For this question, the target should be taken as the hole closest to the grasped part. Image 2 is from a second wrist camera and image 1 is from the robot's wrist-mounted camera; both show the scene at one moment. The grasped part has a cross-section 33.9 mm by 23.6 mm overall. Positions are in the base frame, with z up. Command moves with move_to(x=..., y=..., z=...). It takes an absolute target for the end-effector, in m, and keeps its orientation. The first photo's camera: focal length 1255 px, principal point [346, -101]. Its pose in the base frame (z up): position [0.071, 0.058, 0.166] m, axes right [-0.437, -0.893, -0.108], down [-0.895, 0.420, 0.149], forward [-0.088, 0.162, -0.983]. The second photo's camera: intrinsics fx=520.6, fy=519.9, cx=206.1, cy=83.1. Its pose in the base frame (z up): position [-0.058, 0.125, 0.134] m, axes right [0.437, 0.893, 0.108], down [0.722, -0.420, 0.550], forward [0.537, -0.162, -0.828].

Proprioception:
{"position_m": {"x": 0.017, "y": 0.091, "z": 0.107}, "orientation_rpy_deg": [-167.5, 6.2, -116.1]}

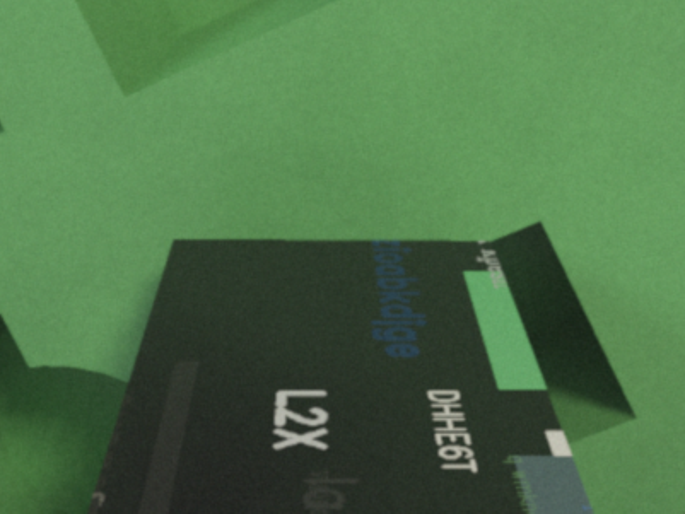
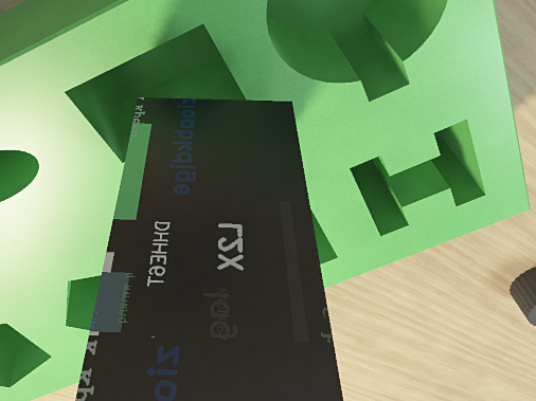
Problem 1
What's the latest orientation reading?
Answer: [-167.5, 6.2, -116.1]
